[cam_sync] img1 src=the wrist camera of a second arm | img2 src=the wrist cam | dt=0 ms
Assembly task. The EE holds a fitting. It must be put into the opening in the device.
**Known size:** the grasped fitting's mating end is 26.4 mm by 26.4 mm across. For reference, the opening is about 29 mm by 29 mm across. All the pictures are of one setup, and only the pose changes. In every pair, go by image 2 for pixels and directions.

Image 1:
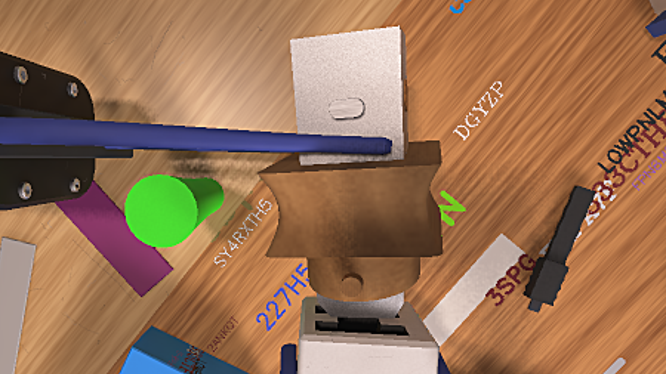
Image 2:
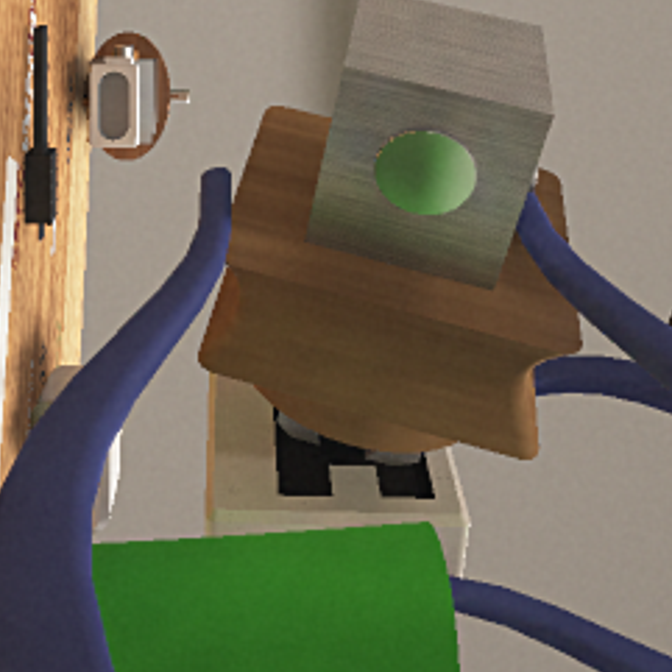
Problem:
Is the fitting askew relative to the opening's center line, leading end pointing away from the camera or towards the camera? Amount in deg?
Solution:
6 deg away

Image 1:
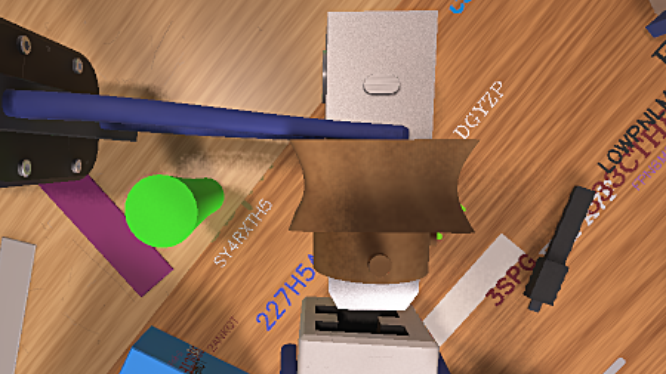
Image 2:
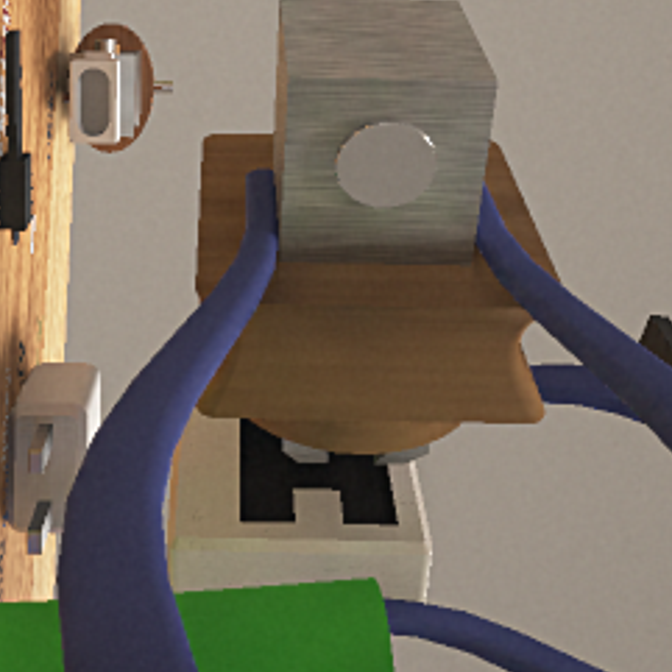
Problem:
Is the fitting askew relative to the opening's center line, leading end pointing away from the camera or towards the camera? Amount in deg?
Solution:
2 deg away

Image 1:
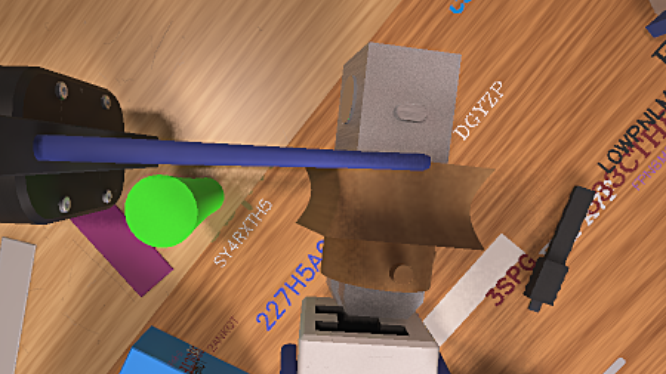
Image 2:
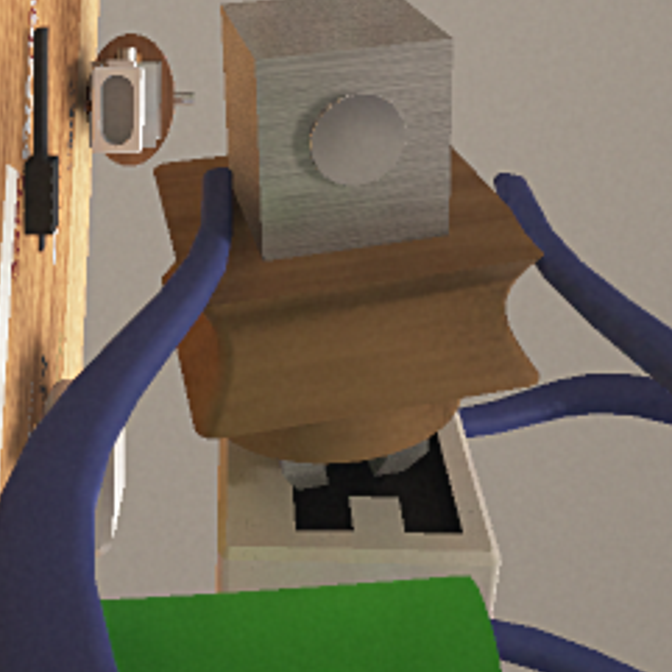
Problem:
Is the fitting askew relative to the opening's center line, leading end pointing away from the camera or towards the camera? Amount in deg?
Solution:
2 deg towards

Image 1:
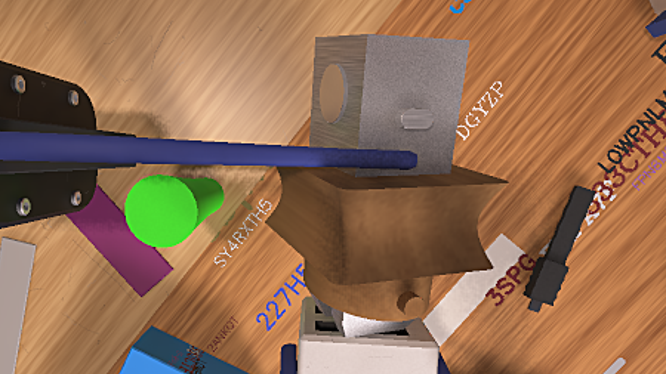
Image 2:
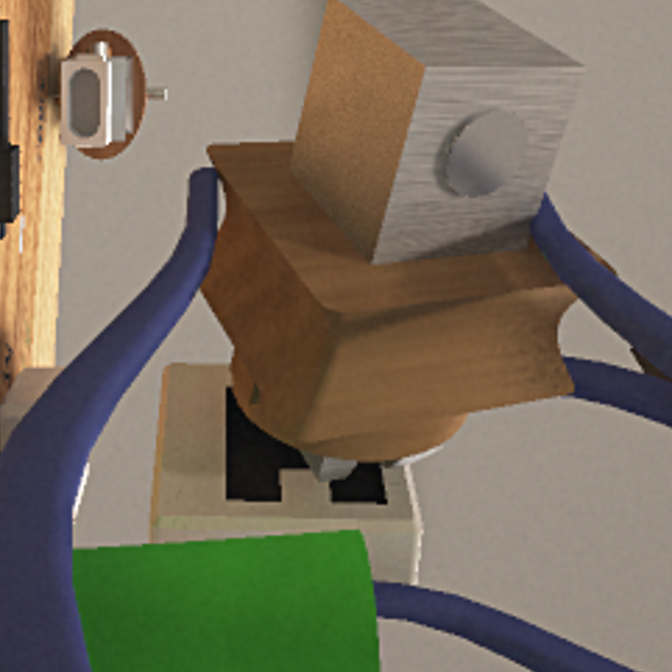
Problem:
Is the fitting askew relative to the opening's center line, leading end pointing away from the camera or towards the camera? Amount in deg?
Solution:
2 deg towards

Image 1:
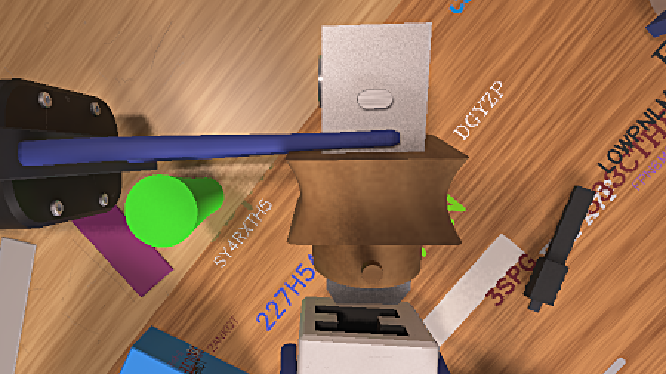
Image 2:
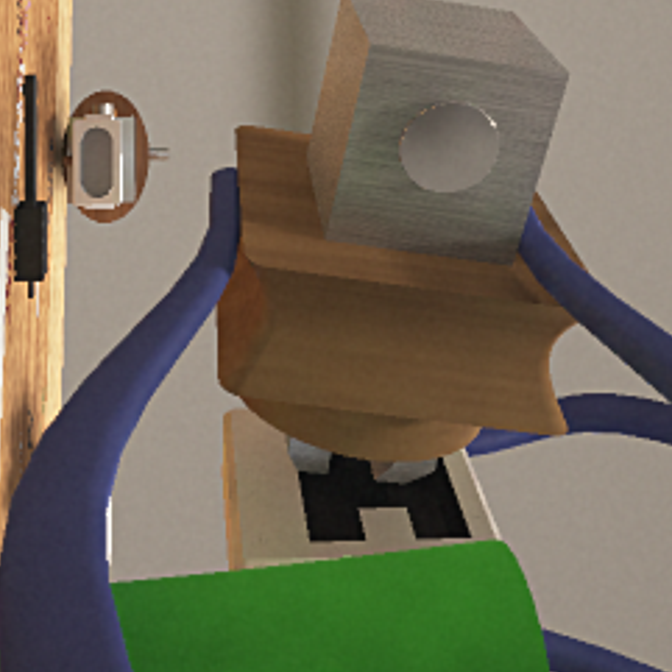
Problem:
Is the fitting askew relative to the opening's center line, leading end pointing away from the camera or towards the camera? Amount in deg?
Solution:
1 deg away

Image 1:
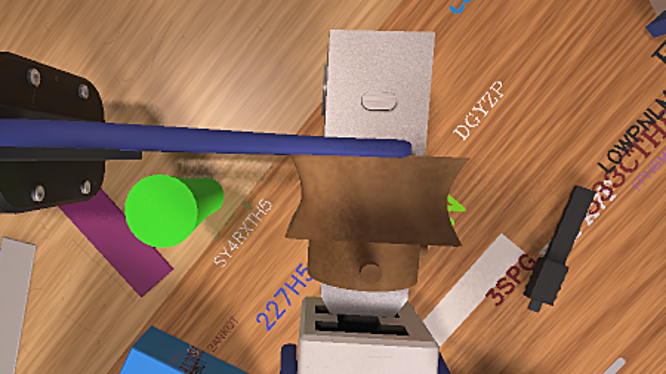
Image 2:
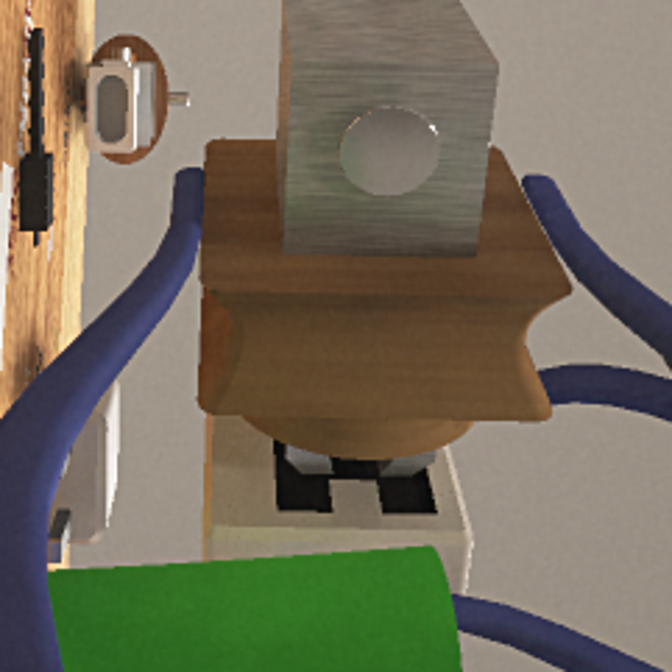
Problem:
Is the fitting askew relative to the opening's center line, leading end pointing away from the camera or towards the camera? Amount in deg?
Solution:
0 deg
